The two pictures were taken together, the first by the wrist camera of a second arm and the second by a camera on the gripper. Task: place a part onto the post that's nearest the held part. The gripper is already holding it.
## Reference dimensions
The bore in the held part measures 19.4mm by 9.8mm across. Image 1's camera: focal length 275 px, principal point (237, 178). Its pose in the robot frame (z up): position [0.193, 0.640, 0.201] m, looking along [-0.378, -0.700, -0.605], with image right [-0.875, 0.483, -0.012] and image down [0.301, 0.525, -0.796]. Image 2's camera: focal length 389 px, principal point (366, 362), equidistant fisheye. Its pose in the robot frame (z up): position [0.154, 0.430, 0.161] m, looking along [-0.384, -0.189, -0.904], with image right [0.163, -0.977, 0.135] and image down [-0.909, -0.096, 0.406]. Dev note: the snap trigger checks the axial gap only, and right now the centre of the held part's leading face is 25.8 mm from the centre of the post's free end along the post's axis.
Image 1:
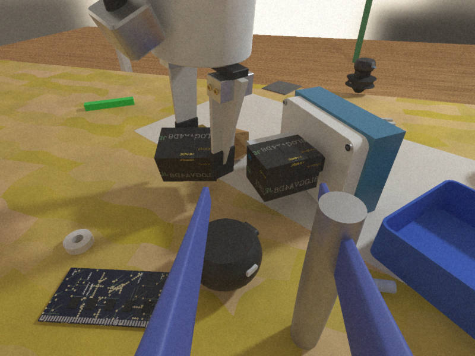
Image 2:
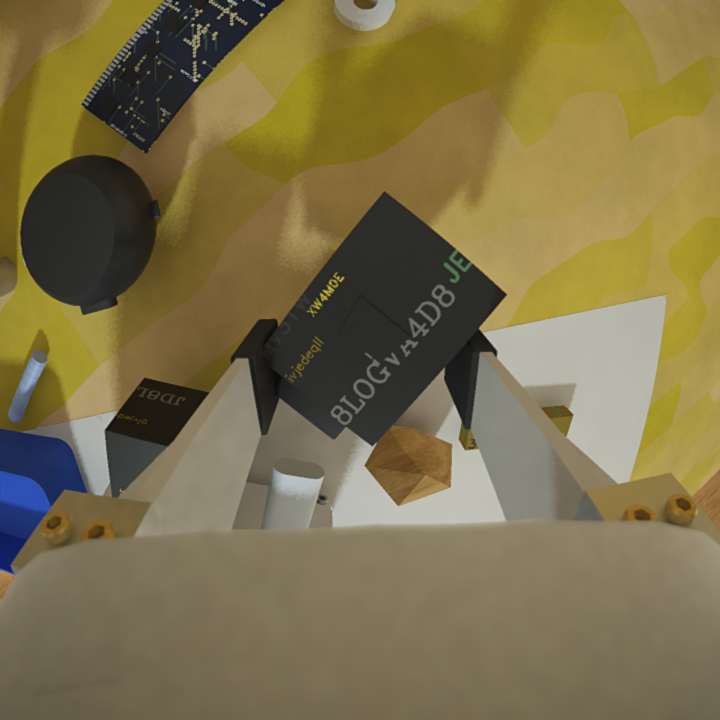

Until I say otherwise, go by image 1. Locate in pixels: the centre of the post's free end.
(248, 147)

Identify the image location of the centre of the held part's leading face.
(226, 154)

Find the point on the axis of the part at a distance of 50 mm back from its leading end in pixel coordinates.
(178, 154)

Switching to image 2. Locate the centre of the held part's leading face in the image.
(307, 406)

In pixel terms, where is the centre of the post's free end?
(299, 468)

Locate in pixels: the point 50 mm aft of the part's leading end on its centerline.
(405, 287)

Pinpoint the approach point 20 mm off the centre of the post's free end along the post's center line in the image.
(310, 423)

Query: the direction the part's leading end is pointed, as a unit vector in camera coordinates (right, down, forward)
[-0.62, 0.74, 0.24]

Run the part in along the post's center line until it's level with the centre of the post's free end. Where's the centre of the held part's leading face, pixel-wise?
(292, 466)

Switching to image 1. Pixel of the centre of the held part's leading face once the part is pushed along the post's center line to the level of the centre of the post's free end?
(249, 149)

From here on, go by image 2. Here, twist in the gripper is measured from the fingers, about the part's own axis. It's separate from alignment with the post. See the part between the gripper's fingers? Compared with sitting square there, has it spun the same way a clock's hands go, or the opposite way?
It has spun the same way as a clock's hands, by 7°.

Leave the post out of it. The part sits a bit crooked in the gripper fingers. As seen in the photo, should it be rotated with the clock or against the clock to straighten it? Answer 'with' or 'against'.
against

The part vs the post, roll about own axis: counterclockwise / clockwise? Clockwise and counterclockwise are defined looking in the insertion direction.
Clockwise

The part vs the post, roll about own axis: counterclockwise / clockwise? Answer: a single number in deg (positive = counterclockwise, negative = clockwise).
-16

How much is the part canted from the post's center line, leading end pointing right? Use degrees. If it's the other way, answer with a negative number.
-22

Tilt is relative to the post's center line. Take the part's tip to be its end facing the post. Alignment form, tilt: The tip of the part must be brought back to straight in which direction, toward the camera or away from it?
The tip must be brought back 4° away from the camera.

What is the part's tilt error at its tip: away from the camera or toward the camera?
The tip is off by 4° toward the camera.

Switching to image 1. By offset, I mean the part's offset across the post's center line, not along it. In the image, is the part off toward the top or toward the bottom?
Bottom

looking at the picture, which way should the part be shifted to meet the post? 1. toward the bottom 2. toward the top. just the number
2

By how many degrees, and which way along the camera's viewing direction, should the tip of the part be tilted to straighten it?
19° away from the camera

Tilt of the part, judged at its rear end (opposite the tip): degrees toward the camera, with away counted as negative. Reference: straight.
-19°
